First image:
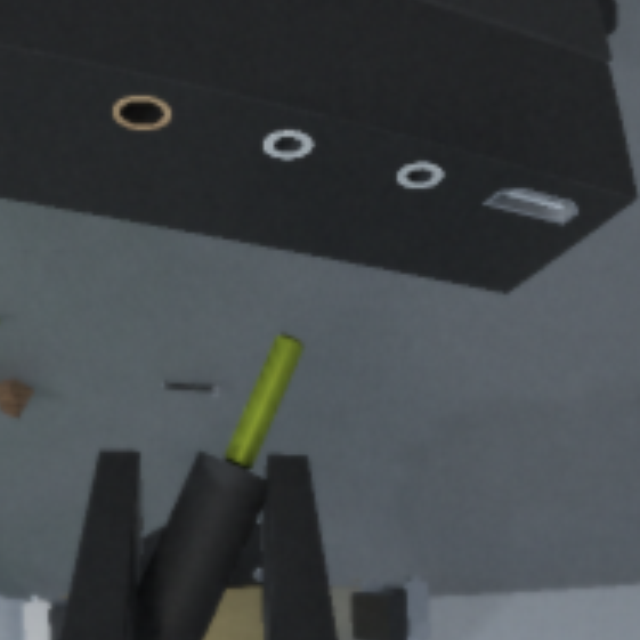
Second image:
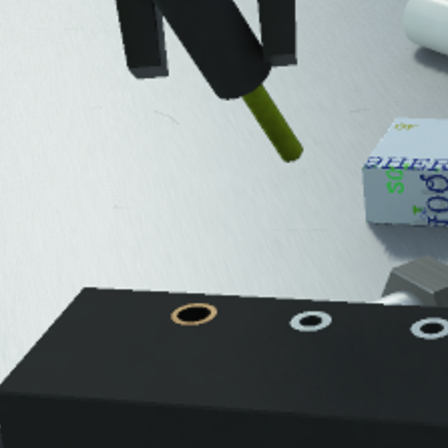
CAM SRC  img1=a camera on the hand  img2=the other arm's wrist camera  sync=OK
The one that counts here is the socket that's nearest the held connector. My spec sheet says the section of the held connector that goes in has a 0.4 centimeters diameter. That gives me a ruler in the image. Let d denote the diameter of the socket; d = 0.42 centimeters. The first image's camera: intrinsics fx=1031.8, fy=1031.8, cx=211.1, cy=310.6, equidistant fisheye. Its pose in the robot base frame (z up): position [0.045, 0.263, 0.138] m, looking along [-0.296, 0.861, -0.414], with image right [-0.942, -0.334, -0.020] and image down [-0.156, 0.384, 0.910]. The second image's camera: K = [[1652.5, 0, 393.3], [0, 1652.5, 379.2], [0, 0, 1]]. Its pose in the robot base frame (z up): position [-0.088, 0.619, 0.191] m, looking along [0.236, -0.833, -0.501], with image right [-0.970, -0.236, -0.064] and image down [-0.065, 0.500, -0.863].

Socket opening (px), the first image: x=287, y=144
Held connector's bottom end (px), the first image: x=291, y=338
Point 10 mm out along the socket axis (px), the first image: x=289, y=204
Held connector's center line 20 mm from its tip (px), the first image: x=229, y=481
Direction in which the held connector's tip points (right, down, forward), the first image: [0.40, -0.90, 0.15]
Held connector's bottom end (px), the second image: x=294, y=156
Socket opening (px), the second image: x=310, y=321
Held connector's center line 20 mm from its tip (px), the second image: x=236, y=67
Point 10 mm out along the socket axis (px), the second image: x=305, y=270
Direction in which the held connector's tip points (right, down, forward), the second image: [0.41, 0.61, 0.67]
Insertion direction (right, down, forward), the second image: [0.06, 0.86, 0.50]
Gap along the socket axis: 30.6 mm
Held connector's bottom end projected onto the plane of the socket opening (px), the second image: x=310, y=317
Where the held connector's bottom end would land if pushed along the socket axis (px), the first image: x=288, y=139

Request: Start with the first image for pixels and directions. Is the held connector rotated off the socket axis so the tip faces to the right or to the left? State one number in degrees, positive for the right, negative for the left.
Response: 24

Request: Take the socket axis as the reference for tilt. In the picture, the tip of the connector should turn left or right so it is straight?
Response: left

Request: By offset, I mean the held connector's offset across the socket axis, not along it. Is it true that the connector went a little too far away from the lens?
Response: No

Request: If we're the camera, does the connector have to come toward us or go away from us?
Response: away from us

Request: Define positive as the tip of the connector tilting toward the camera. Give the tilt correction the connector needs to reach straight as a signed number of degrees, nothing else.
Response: -13

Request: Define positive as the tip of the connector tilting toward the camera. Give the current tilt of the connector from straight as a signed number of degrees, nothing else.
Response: 13

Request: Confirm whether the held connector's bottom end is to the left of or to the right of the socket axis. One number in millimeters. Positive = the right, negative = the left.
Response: 0.1
